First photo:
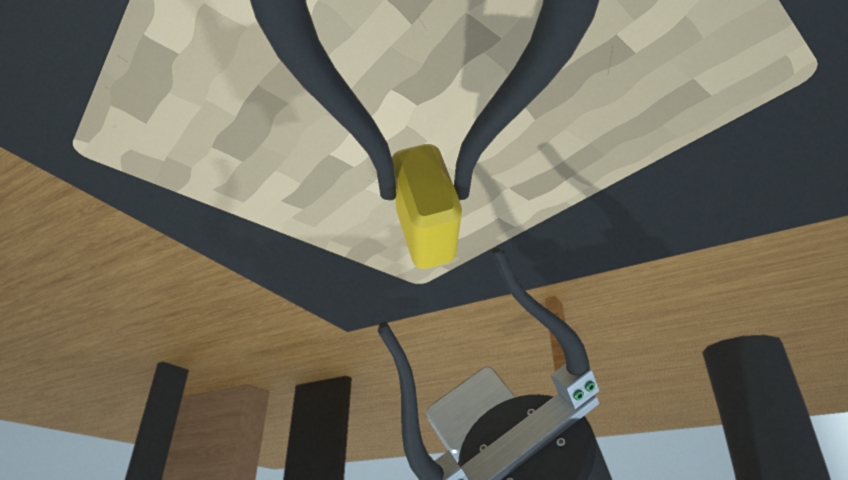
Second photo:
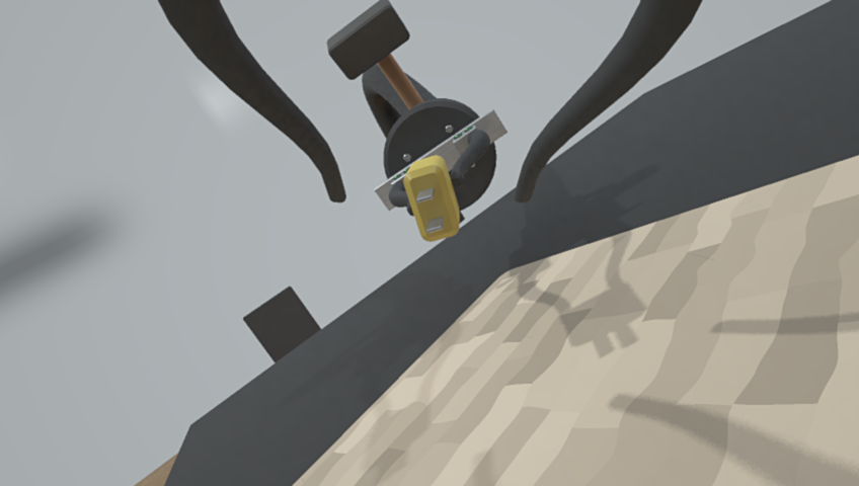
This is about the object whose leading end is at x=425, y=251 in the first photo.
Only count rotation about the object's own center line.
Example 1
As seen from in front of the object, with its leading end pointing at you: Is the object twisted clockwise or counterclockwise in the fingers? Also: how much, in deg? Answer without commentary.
clockwise, 17°
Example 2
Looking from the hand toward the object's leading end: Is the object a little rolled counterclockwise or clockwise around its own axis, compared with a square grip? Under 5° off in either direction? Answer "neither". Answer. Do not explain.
counterclockwise
